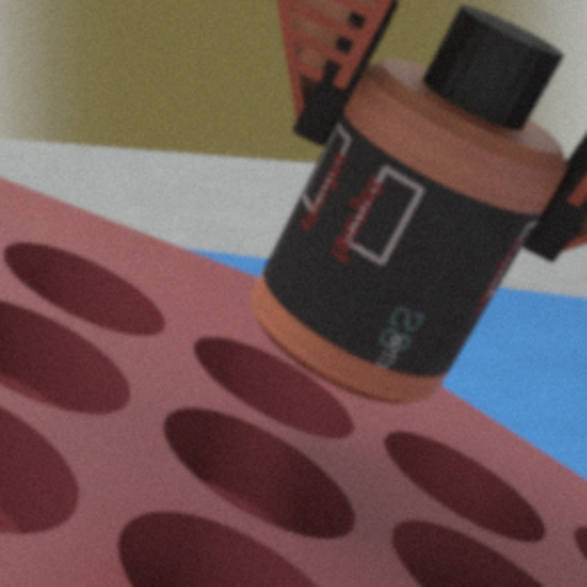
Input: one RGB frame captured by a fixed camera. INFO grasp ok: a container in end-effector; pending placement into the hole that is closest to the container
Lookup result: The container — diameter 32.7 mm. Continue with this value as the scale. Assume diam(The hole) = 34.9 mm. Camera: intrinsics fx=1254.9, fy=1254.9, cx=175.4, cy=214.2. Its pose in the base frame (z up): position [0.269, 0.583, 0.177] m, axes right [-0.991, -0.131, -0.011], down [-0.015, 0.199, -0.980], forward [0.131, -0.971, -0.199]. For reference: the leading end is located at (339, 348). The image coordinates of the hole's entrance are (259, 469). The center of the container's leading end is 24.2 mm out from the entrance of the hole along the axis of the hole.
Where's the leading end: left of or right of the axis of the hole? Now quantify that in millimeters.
2 mm right
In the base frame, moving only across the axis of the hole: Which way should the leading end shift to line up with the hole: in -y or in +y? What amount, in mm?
1 mm +y
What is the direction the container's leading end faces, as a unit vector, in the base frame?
[0.43, -0.11, -0.90]
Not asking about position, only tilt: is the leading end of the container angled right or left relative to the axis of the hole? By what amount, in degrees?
1° right
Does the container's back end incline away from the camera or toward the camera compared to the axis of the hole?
Toward
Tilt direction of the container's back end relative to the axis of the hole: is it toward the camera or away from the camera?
Toward
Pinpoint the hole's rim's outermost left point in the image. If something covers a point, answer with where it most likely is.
(167, 415)
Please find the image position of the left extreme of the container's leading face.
(260, 304)
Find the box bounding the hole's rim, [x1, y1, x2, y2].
[163, 407, 354, 538]
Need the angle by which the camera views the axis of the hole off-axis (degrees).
68
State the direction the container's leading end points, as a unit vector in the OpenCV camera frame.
[-0.40, 0.85, 0.34]
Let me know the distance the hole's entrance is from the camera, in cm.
20.8 cm
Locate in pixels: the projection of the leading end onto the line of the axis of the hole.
(329, 344)
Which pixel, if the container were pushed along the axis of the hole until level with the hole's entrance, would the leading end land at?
(269, 473)
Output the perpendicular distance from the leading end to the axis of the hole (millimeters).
2
